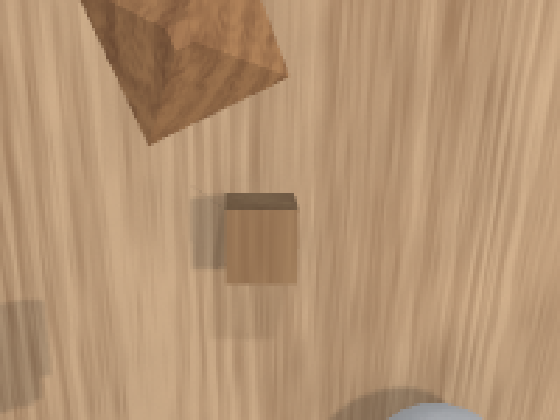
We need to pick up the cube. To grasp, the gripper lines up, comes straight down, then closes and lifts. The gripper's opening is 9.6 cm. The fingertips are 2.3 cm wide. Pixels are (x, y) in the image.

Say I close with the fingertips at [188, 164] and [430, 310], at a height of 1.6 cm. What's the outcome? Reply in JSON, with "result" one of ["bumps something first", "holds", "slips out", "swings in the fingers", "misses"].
{"result": "holds"}
